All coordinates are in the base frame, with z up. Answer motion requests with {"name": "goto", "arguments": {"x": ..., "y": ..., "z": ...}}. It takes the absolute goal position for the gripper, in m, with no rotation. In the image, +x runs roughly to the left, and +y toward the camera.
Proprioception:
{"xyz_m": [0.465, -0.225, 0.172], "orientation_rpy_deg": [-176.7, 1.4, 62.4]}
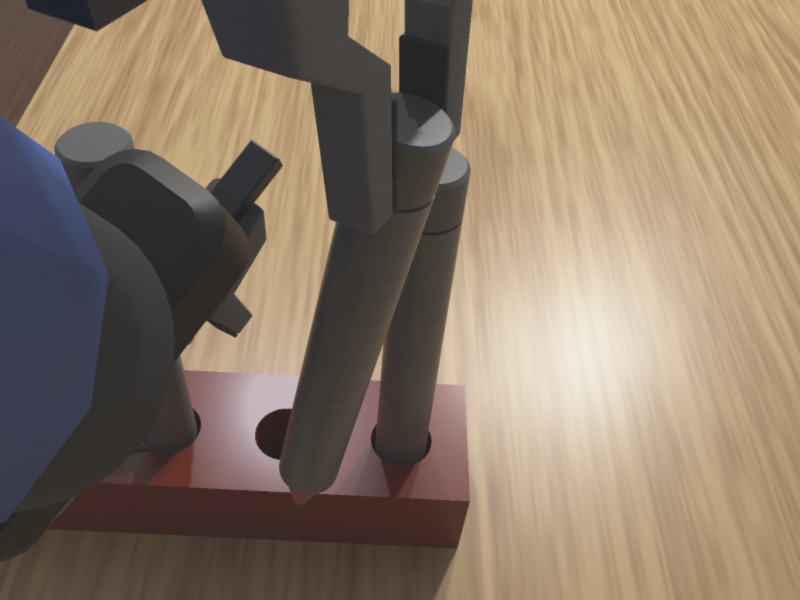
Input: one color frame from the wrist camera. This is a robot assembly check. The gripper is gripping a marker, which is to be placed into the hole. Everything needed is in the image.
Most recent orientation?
[-176.7, 1.4, 62.4]
